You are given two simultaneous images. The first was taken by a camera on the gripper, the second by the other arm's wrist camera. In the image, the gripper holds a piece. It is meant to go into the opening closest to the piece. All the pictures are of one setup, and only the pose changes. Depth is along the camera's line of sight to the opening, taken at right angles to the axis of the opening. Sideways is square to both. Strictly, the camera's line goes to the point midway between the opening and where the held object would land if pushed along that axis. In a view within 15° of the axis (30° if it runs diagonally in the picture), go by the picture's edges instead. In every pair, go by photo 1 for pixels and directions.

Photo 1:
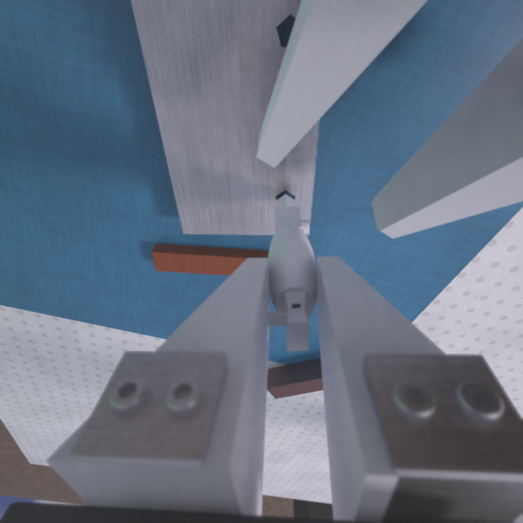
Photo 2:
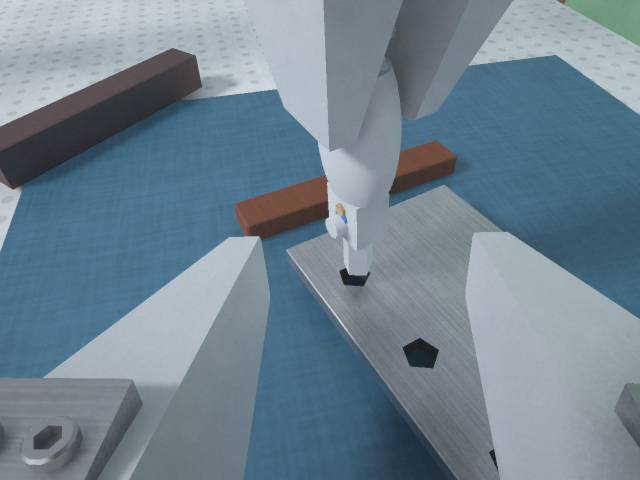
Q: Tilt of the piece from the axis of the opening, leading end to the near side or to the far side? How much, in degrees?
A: 0°
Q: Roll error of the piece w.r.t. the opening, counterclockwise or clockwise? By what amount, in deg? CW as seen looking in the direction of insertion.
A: Counterclockwise, 2°
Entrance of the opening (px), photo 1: (285, 199)

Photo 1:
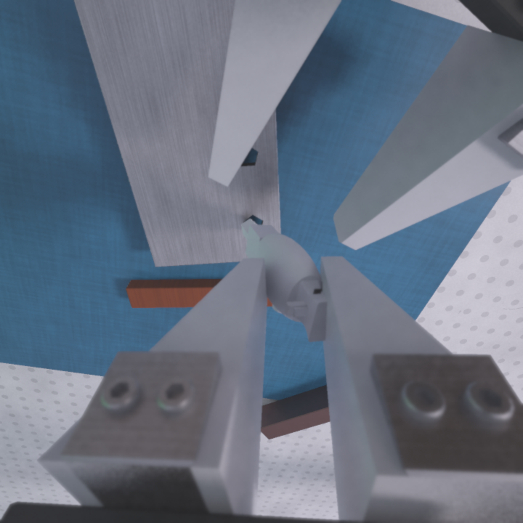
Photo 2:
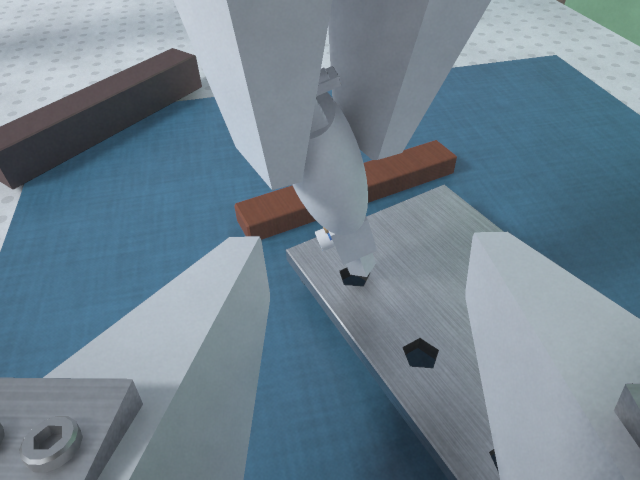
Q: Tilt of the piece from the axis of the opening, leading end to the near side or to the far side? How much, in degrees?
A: Far side, 7°
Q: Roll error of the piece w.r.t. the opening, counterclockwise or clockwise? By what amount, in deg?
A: Clockwise, 14°
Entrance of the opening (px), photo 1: (253, 224)

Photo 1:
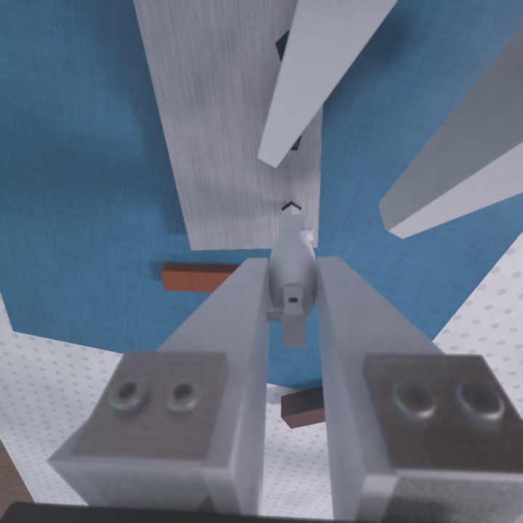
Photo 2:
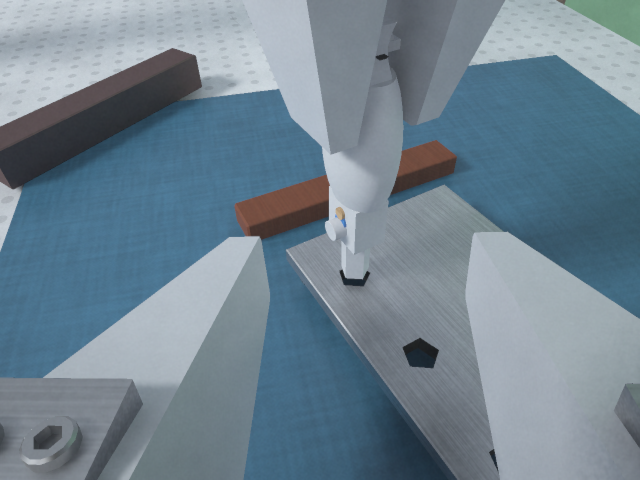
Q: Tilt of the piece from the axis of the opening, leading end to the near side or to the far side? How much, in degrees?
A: 0°
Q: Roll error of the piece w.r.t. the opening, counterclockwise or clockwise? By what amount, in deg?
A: 0°
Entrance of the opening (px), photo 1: (291, 210)

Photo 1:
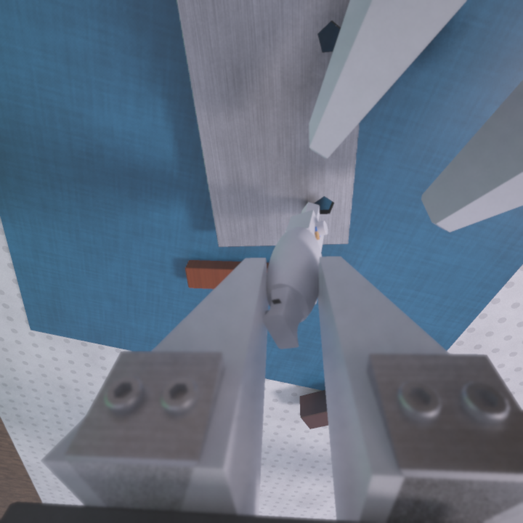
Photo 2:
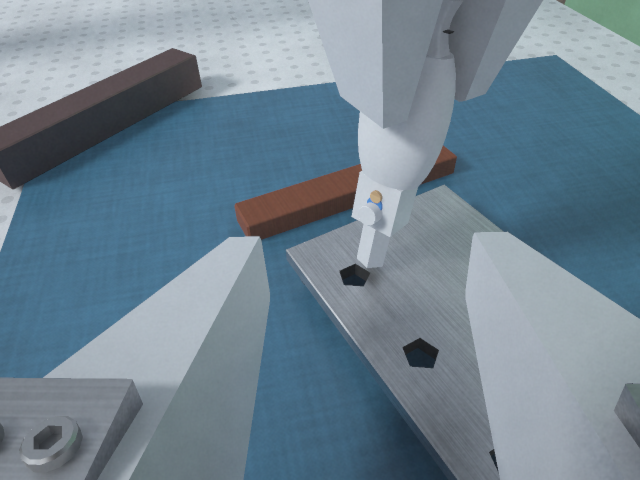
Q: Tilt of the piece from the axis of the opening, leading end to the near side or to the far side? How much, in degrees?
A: 0°
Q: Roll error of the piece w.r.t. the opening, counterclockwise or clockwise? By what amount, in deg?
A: Counterclockwise, 21°
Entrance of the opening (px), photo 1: (323, 206)

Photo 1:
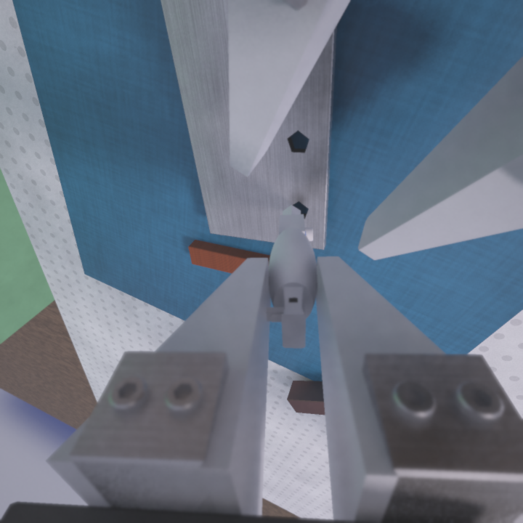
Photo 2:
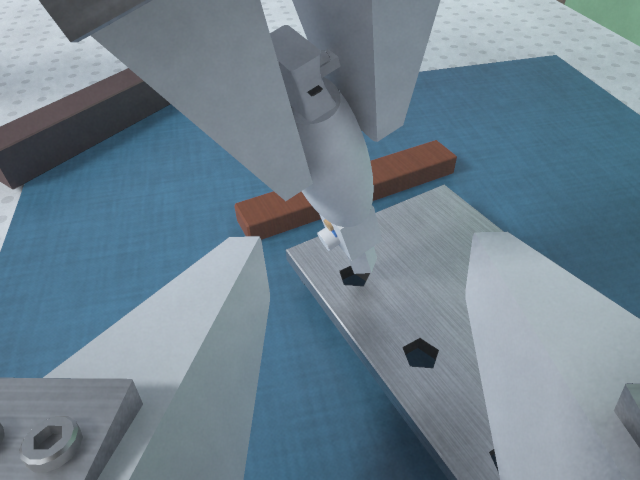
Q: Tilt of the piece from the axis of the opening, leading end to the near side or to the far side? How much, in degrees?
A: Far side, 11°
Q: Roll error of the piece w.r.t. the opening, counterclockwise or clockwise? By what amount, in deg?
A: 0°
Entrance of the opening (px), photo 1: (298, 210)

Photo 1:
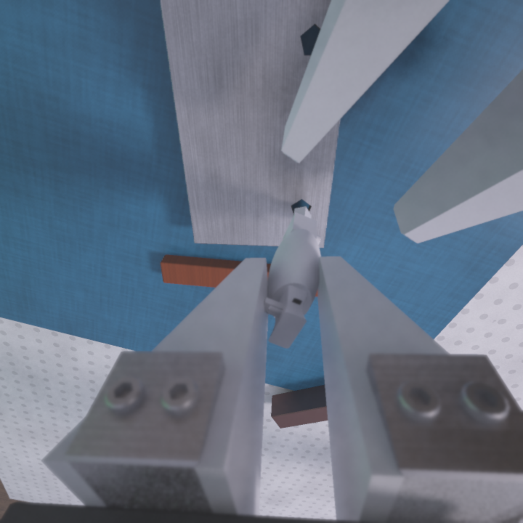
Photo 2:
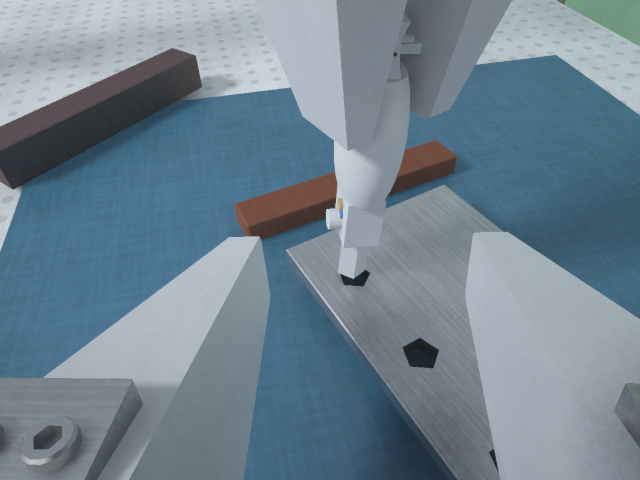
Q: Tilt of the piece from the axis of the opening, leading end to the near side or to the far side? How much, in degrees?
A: Far side, 1°
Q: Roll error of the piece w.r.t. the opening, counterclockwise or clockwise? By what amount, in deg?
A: Clockwise, 20°
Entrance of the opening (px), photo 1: (301, 209)
